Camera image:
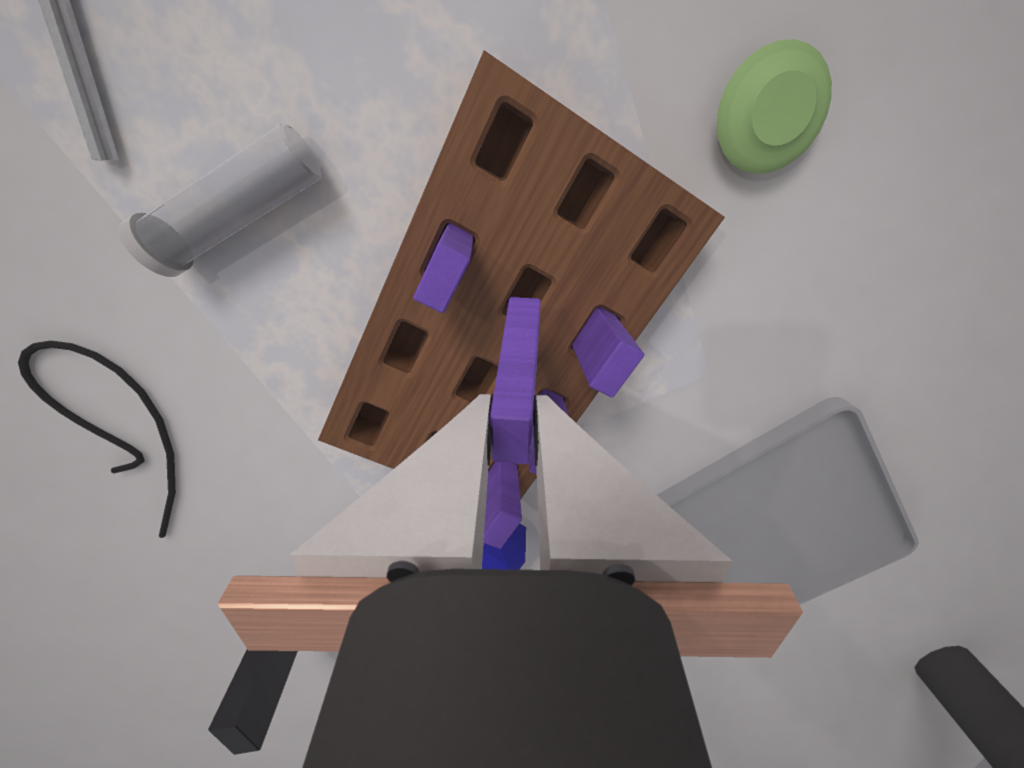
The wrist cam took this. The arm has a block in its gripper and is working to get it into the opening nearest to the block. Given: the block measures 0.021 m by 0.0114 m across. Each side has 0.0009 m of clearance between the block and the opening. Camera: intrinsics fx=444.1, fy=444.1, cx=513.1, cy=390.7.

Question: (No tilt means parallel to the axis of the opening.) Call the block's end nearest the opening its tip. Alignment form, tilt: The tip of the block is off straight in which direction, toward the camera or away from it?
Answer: The tip is off straight by 14.4° toward the camera.

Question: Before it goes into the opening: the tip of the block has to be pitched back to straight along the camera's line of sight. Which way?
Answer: Away from the lens

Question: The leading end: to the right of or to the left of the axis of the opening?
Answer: left

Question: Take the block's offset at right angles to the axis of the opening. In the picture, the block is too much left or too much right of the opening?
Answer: Too much left

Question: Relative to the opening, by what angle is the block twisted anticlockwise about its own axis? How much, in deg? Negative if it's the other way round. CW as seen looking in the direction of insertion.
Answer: +28.7

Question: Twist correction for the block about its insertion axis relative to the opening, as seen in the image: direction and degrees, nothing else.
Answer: clockwise 28.7°

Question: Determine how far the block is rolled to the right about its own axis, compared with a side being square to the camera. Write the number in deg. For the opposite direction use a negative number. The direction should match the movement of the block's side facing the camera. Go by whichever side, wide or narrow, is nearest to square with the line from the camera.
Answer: -4.0

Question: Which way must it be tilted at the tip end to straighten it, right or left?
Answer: left
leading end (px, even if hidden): (524, 320)
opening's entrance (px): (526, 298)
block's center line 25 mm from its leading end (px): (519, 365)
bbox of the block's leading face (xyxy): [511, 297, 538, 342]
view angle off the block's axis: 36.1°
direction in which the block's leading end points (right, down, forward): [0.08, -0.70, 0.70]
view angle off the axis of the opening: 17.3°
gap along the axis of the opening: 23.3 mm
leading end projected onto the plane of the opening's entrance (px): (520, 302)
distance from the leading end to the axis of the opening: 3.1 mm
